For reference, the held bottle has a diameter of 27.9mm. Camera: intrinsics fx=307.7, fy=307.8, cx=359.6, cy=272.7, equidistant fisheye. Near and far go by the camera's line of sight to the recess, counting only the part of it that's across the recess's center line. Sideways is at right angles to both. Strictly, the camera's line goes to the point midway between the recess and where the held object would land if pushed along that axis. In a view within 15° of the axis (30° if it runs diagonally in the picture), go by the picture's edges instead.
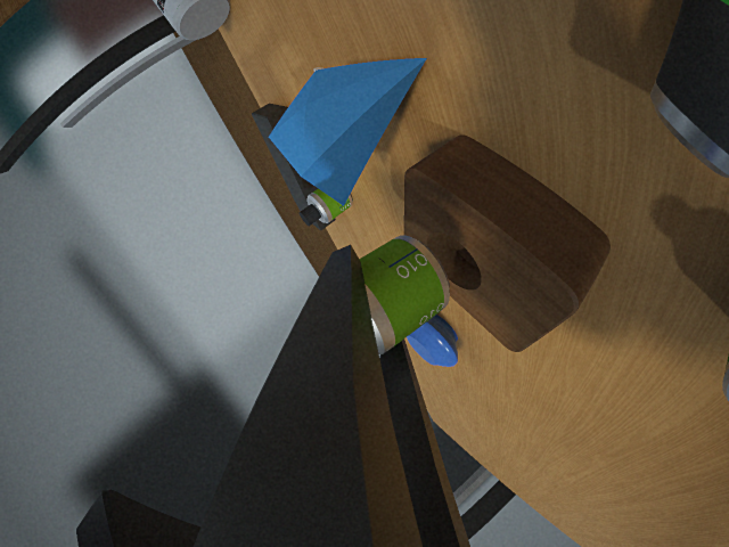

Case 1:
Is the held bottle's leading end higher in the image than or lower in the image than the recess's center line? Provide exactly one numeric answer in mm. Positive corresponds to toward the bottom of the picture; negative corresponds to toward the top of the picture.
-5.2
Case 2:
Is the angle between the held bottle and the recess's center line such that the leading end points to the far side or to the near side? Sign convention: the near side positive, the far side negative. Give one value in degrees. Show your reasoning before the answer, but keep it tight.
Leading end at (423,270)
20 mm back along its center line: (375,303)
If it were straight, that would be at (378,310)
The difference has a component of 1.4 px to the near side
At about 0.69 px/mm, that's 1.4 / 0.69 = 2.0 mm
Its tail end leans asin(2.0 / 20) = 6° that way, so its leading end points to the far side
Answer: -6
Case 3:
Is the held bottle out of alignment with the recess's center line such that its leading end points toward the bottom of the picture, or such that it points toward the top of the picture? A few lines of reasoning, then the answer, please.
Leading end at (423,270)
20 mm back along its center line: (375,303)
If it were straight, that would be at (378,310)
The difference has a component of 7.4 px toward the top of the picture
At about 3.24 px/mm, that's 7.4 / 3.24 = 2.3 mm
Its tail end leans asin(2.3 / 20) = 7° that way, so its leading end points toward the bottom of the picture
Answer: Down
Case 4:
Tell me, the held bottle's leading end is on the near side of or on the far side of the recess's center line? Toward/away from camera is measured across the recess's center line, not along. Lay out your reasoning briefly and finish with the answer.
Leading end at (423,270), recess at (452,262)
Gap along the axis ≈ 20.4 mm
Pushed straight in, it lands at (461,235)
Its miss has a component of 24.9 px to the near side
Scale that way ≈ 1.3 px/mm
Offset = 24.9 / 1.3 = 19.2 mm
Answer: Near side
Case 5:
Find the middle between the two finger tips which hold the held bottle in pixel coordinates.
(372,296)
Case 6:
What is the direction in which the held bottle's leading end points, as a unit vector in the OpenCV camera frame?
[0.81, -0.50, 0.31]
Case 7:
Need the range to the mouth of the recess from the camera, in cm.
12.8 cm
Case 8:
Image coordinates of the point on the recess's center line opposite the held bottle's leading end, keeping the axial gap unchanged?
(418,294)
